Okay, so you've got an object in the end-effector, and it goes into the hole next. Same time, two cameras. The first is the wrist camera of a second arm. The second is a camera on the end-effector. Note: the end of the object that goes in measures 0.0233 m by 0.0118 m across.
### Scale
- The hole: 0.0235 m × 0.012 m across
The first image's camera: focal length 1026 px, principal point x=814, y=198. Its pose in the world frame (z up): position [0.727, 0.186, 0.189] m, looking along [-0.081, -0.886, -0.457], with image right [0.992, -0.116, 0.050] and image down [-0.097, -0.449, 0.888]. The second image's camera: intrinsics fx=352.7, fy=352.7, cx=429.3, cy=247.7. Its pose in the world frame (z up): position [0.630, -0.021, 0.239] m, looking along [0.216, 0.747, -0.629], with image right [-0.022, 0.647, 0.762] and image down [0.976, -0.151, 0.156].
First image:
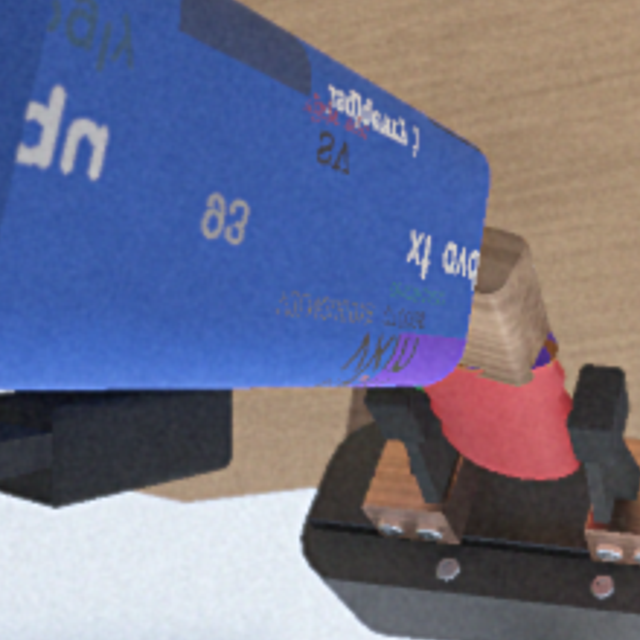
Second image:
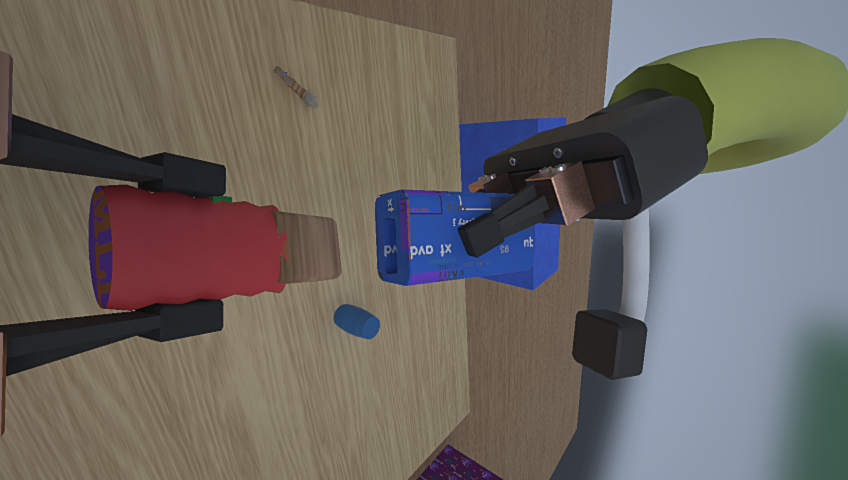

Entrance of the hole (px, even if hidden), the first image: x=357, y=243
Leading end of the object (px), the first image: x=443, y=248
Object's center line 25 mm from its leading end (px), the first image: x=475, y=336
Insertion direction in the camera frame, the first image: [-0.05, -0.18, -0.98]
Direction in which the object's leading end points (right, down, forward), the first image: [0.07, -0.62, -0.78]
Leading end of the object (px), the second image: x=328, y=249
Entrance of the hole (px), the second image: x=389, y=246
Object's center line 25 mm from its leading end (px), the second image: x=271, y=248
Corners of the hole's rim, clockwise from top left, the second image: x=382, y=218, x=395, y=217, x=397, y=275, x=384, y=273
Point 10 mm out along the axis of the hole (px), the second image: x=367, y=247
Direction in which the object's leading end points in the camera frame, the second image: [0.47, 0.01, 0.88]
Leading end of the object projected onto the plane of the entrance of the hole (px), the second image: x=387, y=246
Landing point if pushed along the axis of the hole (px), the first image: x=361, y=222

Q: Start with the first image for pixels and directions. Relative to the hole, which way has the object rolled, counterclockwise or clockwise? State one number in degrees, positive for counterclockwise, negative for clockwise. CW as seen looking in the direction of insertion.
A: 9

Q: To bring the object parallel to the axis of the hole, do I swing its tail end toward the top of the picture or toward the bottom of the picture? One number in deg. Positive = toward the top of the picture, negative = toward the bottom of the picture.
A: 29

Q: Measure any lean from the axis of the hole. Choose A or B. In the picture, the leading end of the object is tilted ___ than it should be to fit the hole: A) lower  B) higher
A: B

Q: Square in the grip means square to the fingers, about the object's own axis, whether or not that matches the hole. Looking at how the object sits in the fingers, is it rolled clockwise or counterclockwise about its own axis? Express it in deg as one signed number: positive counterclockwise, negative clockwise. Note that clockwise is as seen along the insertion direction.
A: 9

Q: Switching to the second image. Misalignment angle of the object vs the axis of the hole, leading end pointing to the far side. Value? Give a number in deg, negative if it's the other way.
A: 29

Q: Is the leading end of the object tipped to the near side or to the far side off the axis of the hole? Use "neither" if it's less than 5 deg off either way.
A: Far side
